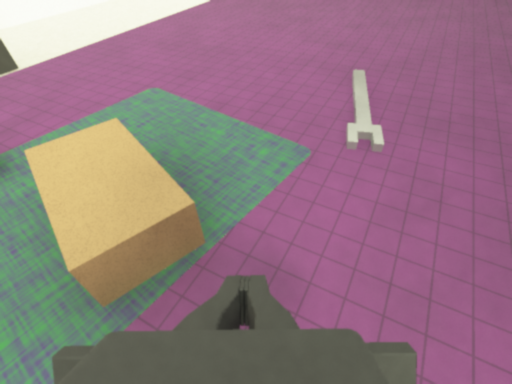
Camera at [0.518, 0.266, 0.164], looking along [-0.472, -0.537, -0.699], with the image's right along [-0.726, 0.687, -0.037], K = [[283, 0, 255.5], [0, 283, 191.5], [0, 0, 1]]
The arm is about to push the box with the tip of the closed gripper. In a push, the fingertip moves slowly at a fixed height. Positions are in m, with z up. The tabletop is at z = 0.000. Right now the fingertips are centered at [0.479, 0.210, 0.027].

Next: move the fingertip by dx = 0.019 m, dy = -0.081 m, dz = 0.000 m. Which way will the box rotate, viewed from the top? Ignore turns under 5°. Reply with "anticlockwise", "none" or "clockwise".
none

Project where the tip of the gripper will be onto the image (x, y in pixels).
[138, 223]
